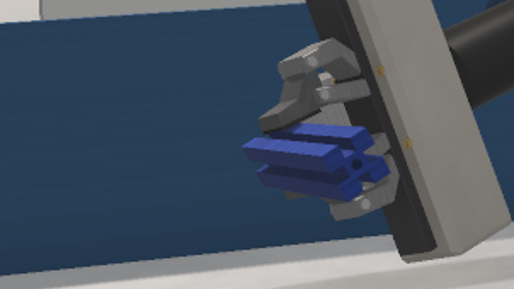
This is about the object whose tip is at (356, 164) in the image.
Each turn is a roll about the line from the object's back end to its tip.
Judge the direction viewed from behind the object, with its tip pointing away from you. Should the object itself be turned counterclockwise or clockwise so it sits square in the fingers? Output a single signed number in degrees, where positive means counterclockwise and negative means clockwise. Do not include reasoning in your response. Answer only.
10
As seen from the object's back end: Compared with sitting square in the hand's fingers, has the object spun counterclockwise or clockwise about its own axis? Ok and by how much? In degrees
Clockwise, 10°
